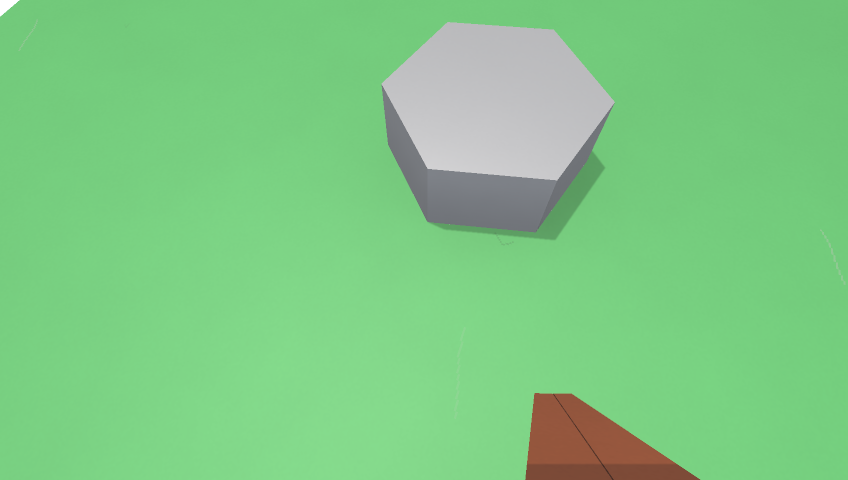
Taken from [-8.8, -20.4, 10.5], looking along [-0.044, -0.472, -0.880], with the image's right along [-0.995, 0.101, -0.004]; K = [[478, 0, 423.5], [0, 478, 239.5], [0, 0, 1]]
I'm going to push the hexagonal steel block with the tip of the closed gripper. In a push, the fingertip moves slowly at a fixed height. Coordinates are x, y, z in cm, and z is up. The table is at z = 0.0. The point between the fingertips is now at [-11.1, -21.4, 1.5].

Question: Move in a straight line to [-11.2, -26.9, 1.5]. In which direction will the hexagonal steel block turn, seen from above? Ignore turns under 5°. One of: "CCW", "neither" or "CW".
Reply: neither

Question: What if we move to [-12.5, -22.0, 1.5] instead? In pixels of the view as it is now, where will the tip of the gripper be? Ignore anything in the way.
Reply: [619, 378]

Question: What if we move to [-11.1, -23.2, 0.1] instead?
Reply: [516, 343]

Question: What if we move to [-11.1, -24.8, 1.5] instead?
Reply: [513, 250]

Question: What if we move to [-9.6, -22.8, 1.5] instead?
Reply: [457, 350]

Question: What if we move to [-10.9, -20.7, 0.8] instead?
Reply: [540, 464]
